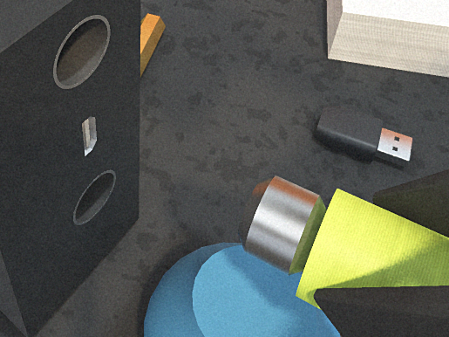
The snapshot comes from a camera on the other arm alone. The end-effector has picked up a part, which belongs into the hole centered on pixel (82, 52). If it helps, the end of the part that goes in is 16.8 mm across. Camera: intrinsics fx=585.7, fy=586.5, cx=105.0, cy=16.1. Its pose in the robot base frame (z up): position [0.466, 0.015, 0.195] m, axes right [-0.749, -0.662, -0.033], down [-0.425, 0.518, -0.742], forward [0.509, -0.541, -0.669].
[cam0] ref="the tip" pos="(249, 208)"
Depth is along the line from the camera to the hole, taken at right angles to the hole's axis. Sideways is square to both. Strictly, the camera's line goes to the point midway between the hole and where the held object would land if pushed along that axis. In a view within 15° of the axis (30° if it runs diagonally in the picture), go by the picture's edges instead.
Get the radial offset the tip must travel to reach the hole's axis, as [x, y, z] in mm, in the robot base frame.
[0.0, -0.5, 15.2]

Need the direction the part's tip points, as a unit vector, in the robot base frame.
[0.99, 0.14, -0.05]

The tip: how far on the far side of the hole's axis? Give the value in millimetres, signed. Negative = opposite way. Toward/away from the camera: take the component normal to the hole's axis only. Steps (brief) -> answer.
Tip at (249, 208), hole at (82, 52)
Gap along the axis ≈ 46.7 mm
Pushed straight in, it lands at (85, 96)
Its miss has a component of 26.0 px further from the camera
Scale that way ≈ 2.05 px/mm
Offset = 26.0 / 2.05 = 12.7 mm
Answer: 12.7

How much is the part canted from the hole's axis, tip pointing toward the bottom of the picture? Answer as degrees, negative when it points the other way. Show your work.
Tip at (249, 208)
30 mm back along its center line: (403, 284)
If it were straight, that would be at (394, 306)
The difference has a component of 23.5 px toward the top of the picture
At about 5.54 px/mm, that's 23.5 / 5.54 = 4.2 mm
Its tail end leans asin(4.2 / 30) = 8° that way, so its tip points toward the bottom of the picture
Answer: 8

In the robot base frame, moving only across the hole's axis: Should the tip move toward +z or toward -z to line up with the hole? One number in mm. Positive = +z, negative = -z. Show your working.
Move toward the bottom of the picture ≈ -8.5 mm, along [0.00, 0.85, -0.53]
Move further from the camera ≈ -12.7 mm, along [0.00, -0.53, -0.85]
z: -8.5 × -0.53 + -12.7 × -0.85 = 15.3 mm
Answer: 15.3

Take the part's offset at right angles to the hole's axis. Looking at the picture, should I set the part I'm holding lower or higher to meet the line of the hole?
higher

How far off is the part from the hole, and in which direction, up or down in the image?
8.5 mm down

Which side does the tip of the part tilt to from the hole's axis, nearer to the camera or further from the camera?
nearer

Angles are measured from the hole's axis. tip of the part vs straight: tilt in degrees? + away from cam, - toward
-2°

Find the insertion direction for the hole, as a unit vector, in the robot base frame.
[1.00, 0.00, 0.00]

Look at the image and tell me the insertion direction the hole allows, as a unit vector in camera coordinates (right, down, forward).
[-0.75, -0.43, 0.51]

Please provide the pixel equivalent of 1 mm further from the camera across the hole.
2.2

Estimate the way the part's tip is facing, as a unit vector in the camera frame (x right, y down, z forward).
[-0.83, -0.31, 0.46]

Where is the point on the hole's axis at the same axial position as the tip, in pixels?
(261, 164)
